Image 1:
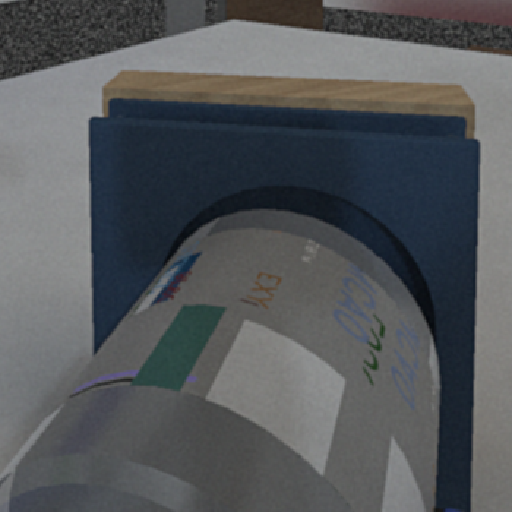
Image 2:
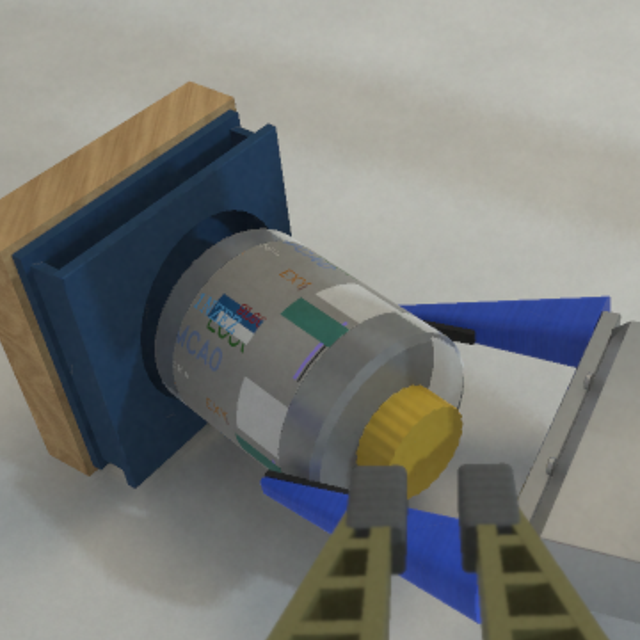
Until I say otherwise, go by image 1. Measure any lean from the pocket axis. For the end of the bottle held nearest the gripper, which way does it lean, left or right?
left

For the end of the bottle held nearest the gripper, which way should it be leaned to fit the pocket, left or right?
right
